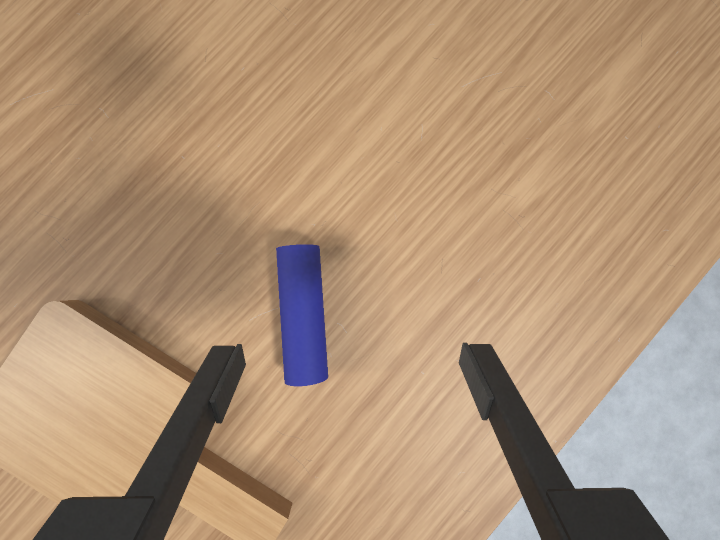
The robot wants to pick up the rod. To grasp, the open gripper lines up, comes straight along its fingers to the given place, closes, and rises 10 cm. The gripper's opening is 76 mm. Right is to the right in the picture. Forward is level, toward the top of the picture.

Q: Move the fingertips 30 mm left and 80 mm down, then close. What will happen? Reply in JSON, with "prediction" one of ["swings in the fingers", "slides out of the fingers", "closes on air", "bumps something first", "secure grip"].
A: {"prediction": "secure grip"}

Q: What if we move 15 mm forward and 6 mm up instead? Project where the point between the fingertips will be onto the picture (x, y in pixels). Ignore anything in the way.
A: (353, 311)

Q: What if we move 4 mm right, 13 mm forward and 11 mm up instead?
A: (366, 318)
